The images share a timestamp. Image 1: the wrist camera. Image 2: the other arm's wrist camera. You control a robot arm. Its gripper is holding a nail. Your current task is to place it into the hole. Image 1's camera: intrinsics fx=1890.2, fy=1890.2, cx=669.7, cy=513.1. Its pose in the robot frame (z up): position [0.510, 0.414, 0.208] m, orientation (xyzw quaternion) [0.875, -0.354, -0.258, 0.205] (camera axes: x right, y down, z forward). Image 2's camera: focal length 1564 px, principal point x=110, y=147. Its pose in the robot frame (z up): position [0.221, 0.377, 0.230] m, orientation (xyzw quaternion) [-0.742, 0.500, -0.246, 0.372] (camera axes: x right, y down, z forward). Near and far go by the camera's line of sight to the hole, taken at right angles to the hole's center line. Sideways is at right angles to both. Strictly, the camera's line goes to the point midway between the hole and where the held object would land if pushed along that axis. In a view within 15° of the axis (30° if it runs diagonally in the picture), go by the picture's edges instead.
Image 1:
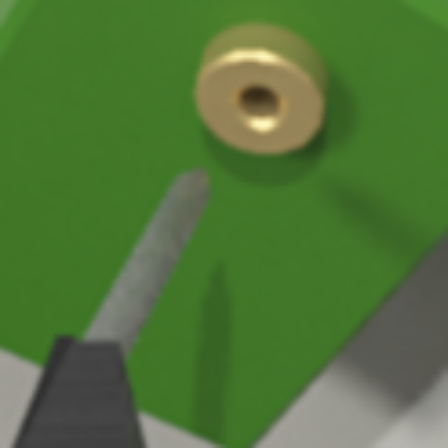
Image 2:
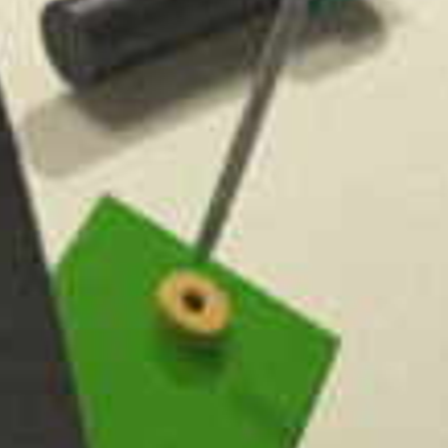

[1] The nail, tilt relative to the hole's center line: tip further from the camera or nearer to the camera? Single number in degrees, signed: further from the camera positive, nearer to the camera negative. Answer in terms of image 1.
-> 17

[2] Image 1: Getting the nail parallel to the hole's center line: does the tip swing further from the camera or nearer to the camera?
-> Nearer

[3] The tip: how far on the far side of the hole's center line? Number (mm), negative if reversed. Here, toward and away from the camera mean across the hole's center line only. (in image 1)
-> 1.7

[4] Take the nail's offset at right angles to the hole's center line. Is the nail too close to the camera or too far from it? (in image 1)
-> Too far

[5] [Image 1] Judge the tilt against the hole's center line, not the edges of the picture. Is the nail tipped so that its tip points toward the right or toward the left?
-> Its tip points toward the right.

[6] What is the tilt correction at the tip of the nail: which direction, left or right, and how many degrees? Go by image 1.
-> Left, 6°

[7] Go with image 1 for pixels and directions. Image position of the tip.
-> x=202, y=170

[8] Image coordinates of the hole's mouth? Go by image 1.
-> x=258, y=106

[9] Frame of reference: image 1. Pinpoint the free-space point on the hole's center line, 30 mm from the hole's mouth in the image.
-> x=215, y=327

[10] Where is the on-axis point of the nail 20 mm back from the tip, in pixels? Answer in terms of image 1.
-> x=154, y=258

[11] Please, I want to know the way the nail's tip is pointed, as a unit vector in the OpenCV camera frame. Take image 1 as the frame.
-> [-0.01, -0.52, 0.85]

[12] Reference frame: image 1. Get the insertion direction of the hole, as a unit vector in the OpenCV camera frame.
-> [-0.02, -0.77, 0.64]

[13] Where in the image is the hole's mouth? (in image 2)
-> x=196, y=301

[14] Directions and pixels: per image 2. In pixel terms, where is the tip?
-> x=196, y=270

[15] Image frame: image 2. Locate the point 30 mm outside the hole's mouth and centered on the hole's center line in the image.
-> x=278, y=185

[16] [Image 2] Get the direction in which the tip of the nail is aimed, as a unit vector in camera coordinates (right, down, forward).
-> [-0.28, 0.85, 0.45]

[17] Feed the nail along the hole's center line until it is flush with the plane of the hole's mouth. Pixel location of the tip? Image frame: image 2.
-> x=174, y=302

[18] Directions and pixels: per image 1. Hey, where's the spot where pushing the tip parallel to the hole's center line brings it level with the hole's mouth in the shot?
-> x=216, y=110

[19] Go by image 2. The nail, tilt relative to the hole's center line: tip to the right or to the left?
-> Right

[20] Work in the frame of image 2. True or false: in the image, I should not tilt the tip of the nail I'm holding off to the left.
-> False
